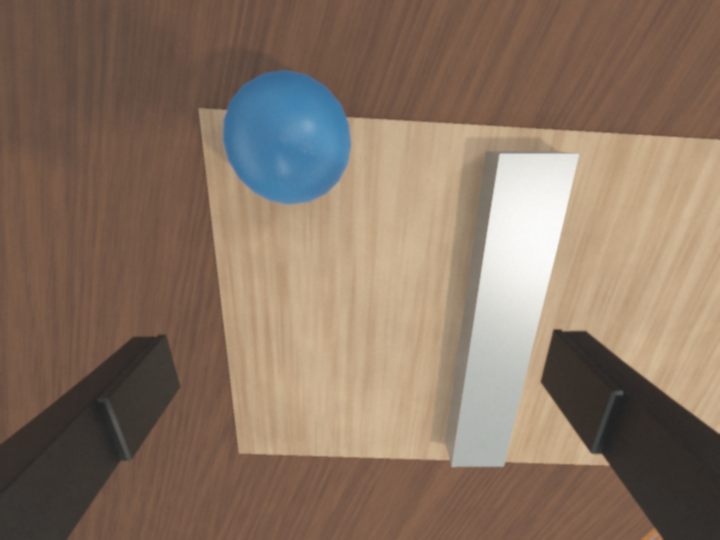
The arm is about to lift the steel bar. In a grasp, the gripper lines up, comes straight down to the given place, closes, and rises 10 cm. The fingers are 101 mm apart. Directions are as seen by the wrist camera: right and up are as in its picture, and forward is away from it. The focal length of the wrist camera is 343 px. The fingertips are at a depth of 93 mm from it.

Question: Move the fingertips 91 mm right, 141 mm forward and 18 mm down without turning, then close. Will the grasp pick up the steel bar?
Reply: Yes

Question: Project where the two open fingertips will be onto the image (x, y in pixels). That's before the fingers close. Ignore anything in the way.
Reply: (419, 332) and (567, 330)

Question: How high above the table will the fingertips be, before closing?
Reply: 6 mm

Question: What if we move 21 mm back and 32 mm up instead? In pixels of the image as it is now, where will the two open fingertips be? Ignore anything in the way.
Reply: (120, 236) and (599, 230)

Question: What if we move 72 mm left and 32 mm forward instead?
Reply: (26, 337) and (302, 333)
